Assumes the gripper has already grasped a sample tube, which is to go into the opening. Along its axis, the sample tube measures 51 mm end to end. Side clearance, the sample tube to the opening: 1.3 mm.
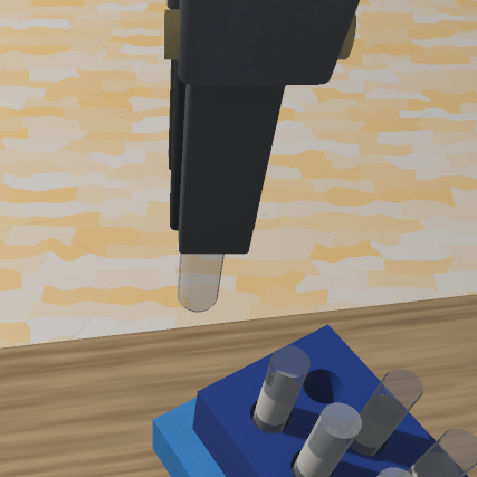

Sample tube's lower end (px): (197, 298)
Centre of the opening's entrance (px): (323, 386)
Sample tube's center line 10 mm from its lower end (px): (200, 268)
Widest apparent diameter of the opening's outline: 42 px
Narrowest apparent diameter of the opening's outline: 33 px
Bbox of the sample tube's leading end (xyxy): [179, 284, 215, 312]
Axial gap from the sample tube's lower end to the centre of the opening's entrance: 41 mm
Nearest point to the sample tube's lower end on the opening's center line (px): (367, 296)
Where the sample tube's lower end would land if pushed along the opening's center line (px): (187, 387)
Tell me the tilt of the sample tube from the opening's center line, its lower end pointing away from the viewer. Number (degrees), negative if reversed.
-0.6
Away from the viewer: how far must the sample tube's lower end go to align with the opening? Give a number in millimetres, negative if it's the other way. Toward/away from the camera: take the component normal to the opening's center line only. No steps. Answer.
14
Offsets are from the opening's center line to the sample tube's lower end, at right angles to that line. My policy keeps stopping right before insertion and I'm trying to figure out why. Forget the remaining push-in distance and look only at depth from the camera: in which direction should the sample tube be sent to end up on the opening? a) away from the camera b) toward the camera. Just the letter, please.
a
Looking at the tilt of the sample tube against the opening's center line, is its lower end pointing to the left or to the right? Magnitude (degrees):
Left, 0.1°
